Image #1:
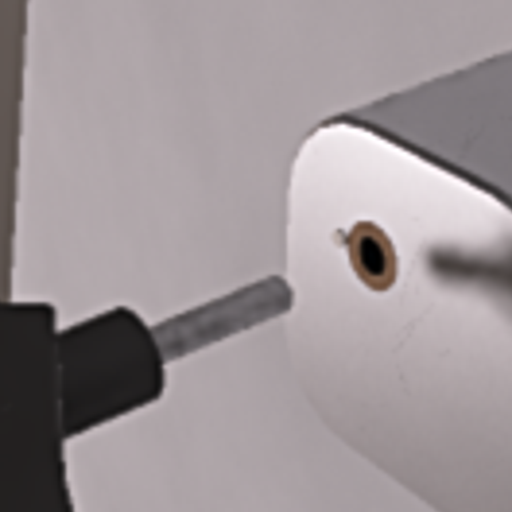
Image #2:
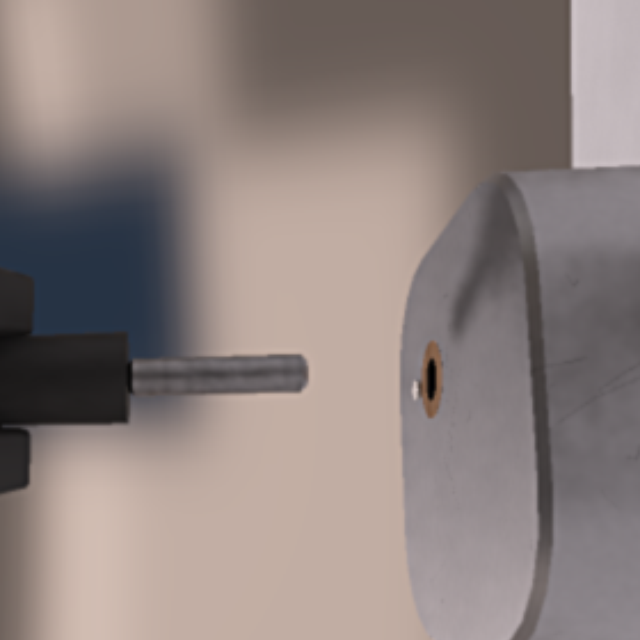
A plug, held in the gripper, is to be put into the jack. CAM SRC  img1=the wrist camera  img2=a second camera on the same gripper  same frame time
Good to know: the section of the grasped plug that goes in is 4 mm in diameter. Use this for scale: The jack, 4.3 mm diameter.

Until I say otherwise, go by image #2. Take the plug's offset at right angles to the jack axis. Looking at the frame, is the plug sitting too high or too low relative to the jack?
Too high

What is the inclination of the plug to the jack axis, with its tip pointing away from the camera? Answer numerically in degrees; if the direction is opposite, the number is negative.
0

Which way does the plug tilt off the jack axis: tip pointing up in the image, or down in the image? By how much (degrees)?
up, 1 deg

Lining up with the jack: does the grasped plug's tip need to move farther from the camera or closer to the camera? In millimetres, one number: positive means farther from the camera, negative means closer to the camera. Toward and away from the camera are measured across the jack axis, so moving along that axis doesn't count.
0
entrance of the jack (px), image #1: [372, 256]
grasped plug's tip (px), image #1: [284, 291]
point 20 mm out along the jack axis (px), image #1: [215, 320]
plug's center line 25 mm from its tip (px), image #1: [75, 379]
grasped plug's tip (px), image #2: [306, 373]
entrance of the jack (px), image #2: [431, 379]
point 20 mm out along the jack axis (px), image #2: [223, 380]
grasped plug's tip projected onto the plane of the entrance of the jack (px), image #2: [433, 372]
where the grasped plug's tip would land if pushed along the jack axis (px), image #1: [376, 253]
